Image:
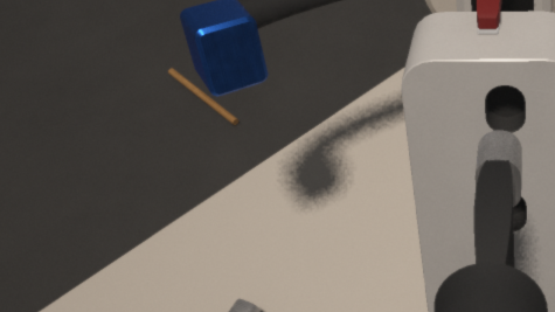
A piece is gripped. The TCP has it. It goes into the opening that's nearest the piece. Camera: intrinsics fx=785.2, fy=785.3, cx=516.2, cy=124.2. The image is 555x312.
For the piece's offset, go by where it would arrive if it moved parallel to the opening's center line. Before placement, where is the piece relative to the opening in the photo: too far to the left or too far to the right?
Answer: It's too far to the left.
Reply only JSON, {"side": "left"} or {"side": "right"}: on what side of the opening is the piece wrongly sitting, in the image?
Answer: {"side": "left"}
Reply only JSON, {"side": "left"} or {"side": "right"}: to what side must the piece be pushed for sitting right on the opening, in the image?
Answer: {"side": "right"}
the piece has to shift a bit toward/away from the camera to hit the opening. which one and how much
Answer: away, 9 mm
